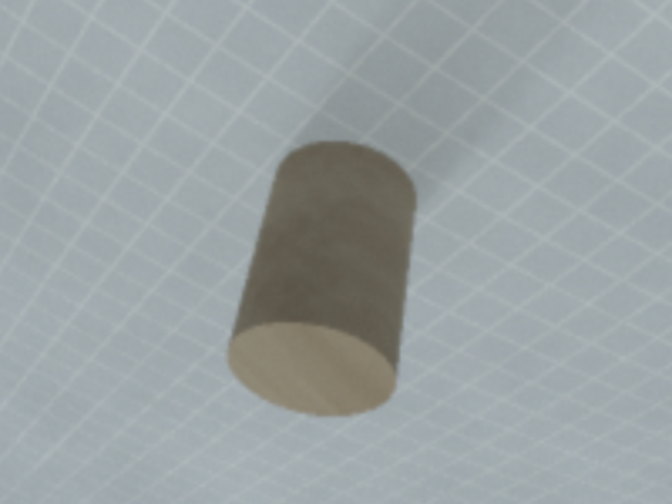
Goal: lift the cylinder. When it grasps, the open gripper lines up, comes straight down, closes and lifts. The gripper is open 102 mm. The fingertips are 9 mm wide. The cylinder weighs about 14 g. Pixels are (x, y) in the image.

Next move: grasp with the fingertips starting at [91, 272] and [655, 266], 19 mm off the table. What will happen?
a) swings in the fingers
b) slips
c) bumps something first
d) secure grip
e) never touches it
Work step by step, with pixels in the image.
Way in: clear.
The fingers overlap it by 21 mm from their tips.
Width at the pads: 26 mm
Once gripped, the pads press on it head-on.
Weight: about 14 g
Center of mass: [328, 276], 2 mm horizontally from the middle of where it's gripped
The pads can hold that.
Answer: d
